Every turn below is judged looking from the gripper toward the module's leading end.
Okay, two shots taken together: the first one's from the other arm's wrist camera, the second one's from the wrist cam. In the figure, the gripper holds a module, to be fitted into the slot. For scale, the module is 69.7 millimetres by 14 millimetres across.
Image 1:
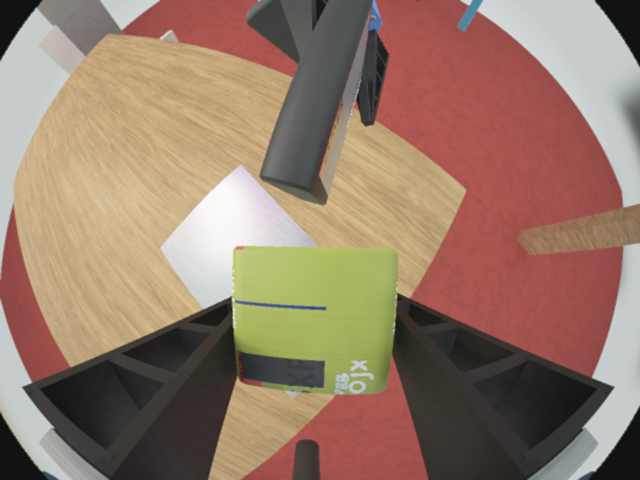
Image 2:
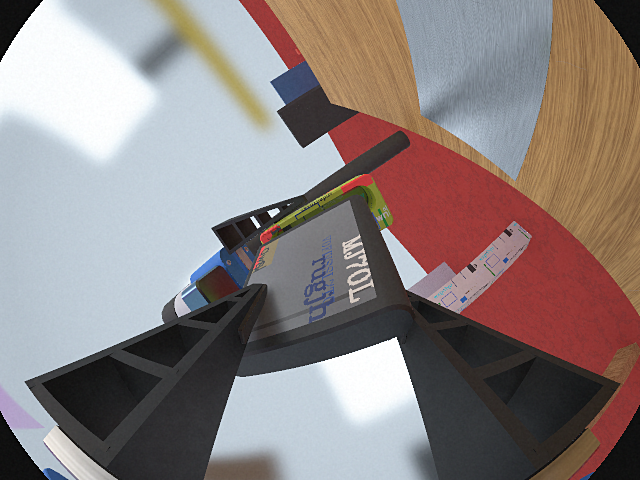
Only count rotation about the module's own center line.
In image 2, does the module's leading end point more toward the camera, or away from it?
away
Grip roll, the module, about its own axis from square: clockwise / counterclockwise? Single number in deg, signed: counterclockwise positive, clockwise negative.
31
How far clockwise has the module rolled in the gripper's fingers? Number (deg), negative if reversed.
-31
